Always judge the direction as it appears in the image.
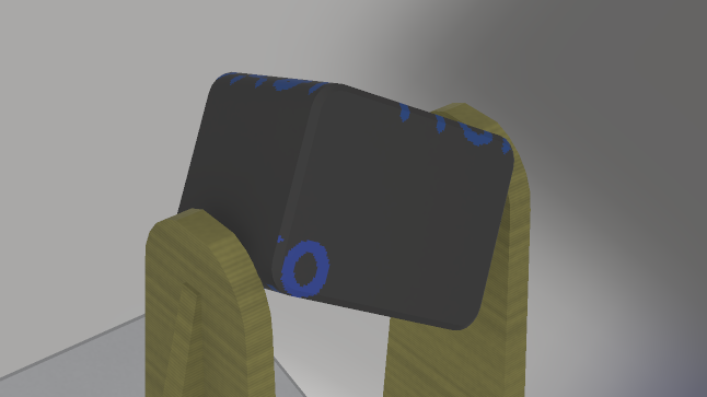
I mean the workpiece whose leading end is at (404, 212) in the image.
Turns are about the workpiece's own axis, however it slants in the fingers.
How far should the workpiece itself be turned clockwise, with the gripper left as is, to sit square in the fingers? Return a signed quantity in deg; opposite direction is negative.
-32
